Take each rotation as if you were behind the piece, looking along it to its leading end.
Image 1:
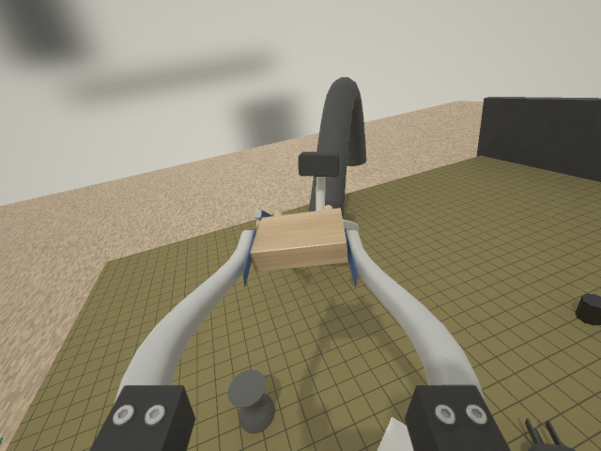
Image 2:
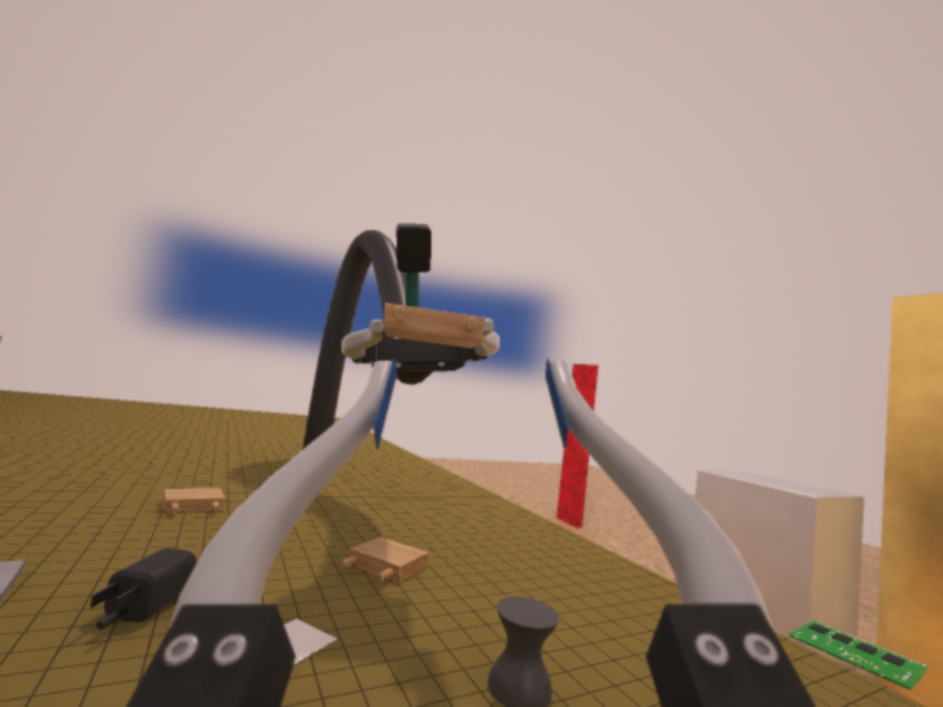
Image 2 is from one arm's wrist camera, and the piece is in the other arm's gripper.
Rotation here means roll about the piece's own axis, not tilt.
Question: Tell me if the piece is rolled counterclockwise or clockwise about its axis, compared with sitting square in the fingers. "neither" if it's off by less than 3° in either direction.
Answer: Counterclockwise
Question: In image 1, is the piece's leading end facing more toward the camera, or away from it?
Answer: Away
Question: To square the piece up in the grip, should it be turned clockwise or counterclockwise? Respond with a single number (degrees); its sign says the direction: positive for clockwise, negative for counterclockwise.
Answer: 9
